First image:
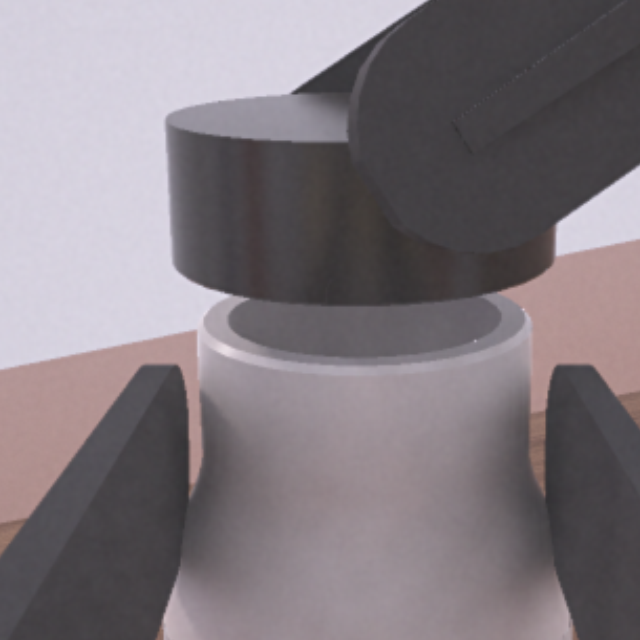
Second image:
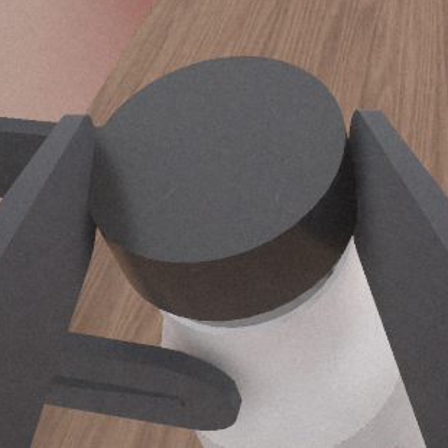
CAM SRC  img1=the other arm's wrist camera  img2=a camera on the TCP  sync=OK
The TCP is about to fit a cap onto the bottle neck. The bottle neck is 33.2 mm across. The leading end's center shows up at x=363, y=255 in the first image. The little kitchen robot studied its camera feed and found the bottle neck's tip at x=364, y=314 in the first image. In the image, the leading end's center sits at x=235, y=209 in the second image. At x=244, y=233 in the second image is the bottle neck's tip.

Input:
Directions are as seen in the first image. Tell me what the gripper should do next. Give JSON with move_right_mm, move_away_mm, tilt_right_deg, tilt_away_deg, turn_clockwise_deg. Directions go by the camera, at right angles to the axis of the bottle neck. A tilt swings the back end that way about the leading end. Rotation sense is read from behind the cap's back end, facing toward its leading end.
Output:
{"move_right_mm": 0.0, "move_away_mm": 0.0, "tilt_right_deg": 0, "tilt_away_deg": 0, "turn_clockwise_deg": 0}
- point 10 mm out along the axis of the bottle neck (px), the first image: x=363, y=216
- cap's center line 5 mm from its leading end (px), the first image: x=363, y=205
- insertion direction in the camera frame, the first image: [0.01, 0.97, 0.25]
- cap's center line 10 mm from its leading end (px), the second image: x=218, y=166
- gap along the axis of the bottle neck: 6 mm
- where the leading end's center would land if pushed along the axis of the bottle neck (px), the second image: x=244, y=233
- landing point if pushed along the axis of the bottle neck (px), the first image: x=364, y=314
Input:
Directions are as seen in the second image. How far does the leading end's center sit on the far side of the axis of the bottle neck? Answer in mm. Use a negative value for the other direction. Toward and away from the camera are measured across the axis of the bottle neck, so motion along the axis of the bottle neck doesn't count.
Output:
0
